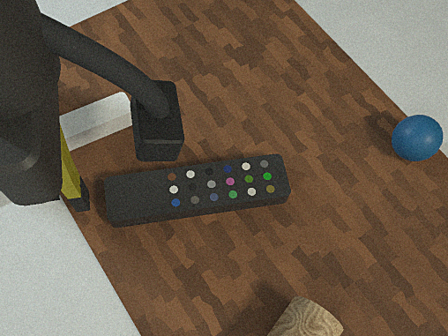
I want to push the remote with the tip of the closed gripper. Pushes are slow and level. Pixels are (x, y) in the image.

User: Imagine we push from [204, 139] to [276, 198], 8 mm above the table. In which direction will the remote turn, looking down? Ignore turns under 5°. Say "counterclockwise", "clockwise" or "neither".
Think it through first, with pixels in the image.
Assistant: In the image, it goes mostly right.
The center of mass is at [197, 190].
The push's line passes above the center of mass.
Pushing right, above the center of mass, turns it clockwise.
Answer: clockwise
